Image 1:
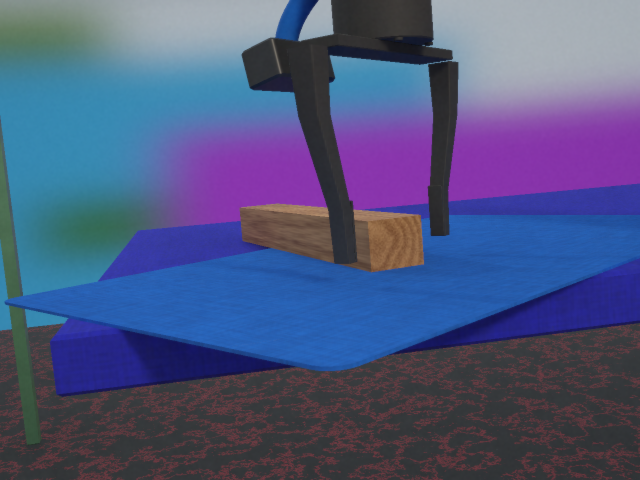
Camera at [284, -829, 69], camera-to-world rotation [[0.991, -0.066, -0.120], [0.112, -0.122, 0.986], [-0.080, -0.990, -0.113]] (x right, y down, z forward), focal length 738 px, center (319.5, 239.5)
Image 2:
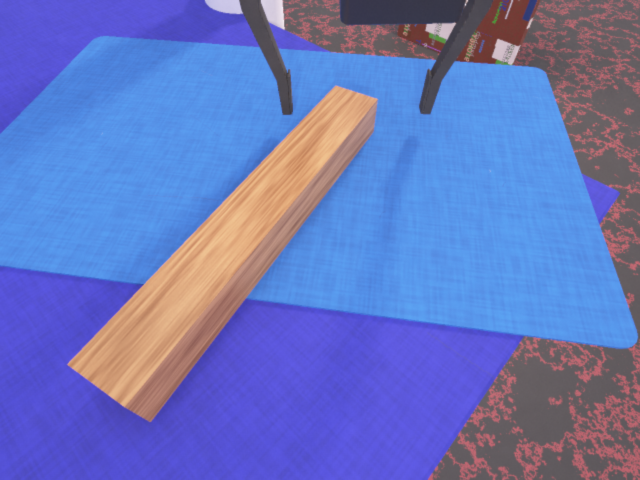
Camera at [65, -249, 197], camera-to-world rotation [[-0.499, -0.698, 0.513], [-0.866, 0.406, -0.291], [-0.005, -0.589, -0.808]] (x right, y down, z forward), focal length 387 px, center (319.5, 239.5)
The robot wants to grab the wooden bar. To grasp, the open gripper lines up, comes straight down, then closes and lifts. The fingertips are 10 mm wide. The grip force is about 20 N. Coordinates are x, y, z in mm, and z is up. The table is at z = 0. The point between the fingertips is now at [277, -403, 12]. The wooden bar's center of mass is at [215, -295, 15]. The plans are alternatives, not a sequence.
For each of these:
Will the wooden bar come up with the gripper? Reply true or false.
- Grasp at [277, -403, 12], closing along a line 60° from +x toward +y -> false
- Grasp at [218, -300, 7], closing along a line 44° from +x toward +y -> true
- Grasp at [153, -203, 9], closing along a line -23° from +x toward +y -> false
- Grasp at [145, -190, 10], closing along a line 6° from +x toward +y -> false
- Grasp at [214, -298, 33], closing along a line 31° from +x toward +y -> false
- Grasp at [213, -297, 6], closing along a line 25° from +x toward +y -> true
